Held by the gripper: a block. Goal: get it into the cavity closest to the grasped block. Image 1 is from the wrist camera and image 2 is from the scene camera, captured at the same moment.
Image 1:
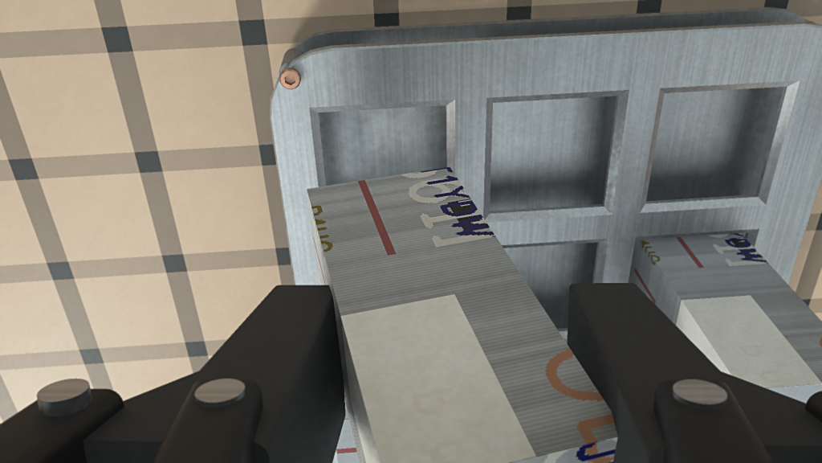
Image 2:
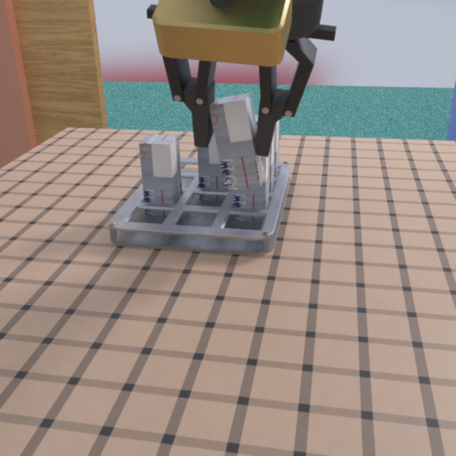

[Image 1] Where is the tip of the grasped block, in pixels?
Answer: (383,238)
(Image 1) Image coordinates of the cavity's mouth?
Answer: (386,169)
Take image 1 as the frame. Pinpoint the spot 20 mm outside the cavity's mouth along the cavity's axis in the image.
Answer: (389,214)
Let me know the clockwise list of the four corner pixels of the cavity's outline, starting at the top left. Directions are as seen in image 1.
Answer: (317,114), (447,107), (447,218), (330,226)
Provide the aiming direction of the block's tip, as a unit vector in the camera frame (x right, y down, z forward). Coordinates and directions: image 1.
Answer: [-0.25, -0.53, 0.81]
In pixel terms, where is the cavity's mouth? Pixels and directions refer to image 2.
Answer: (244,220)
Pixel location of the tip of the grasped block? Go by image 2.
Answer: (246,183)
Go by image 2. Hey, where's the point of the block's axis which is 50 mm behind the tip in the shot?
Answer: (233,115)
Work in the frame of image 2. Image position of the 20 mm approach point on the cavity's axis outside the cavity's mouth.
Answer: (244,195)
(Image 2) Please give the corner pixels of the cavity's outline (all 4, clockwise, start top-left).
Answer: (230,212), (264,214), (260,229), (223,226)
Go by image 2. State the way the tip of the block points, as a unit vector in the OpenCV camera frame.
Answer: [0.19, 0.91, 0.36]
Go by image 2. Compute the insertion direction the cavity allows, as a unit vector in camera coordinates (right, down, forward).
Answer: [0.02, 0.90, 0.43]
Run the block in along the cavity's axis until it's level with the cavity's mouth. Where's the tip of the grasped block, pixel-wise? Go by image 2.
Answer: (246,221)
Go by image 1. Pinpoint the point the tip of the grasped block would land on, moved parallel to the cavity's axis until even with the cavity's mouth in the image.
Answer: (378,165)
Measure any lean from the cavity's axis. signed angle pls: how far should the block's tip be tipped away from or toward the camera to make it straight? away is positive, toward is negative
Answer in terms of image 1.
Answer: +2°
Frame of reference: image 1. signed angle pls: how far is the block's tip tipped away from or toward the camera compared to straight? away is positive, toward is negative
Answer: -2°
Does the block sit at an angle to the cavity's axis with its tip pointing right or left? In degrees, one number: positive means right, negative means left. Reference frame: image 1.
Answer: -11
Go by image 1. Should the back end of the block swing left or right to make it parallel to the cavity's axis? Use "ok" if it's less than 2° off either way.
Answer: left
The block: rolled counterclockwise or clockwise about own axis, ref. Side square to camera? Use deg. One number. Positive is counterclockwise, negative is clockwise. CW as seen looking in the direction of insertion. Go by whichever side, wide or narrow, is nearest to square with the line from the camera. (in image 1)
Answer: -15
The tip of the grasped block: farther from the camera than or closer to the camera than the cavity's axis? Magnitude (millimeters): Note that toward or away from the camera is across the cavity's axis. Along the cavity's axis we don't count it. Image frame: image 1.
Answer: closer, 1.1 mm
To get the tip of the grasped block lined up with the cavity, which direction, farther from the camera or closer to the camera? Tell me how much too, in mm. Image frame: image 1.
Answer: farther, 1.1 mm
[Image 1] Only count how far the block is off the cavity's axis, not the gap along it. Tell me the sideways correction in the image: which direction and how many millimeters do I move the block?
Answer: Right, 1.5 mm
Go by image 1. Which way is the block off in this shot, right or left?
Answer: It's off to the left.
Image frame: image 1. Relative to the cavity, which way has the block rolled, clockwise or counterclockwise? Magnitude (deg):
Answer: 0°
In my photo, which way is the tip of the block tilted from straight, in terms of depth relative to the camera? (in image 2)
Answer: Toward the camera
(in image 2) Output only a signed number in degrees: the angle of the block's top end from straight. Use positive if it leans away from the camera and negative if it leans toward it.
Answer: 4
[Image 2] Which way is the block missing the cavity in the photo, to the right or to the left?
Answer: It's missing it to the right.
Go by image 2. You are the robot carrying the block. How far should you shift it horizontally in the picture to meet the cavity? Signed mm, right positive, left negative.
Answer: -1.4 mm
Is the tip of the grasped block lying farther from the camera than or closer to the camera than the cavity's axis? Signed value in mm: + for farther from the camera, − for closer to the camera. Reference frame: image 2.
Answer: -1.3
